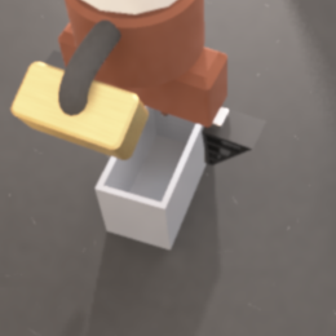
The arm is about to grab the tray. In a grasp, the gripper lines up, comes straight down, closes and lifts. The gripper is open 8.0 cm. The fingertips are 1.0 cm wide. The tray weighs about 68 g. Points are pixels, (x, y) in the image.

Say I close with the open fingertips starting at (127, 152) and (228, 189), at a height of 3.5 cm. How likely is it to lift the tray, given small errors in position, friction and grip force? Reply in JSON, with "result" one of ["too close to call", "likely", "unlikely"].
{"result": "too close to call"}
